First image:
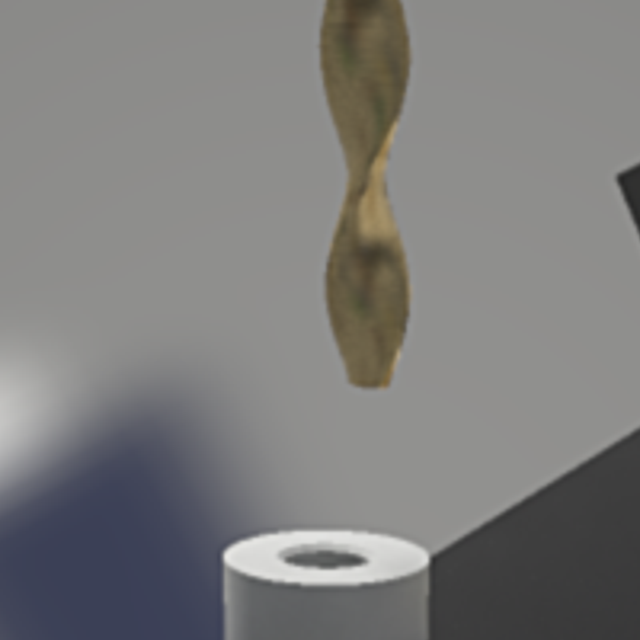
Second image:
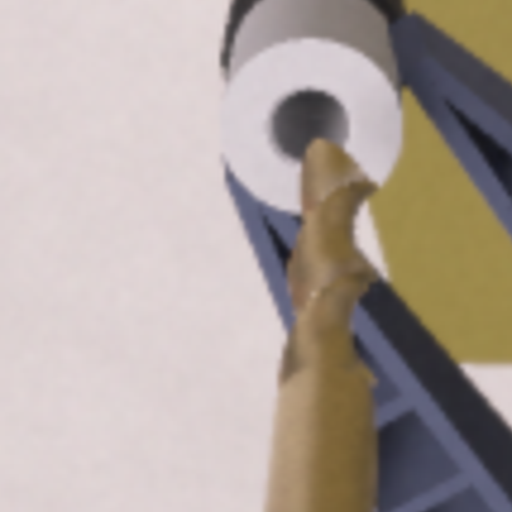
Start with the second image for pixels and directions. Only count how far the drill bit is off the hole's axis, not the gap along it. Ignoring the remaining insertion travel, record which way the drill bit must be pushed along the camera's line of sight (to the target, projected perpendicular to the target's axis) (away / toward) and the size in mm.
Away, 2 mm
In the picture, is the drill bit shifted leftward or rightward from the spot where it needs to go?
It's shifted rightward.
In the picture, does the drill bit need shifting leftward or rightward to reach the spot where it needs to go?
It needs shifting leftward.
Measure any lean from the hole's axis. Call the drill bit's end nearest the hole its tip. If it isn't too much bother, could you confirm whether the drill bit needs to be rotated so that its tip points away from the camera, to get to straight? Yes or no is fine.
Yes
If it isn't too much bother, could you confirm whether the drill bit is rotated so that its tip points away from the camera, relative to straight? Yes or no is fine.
No
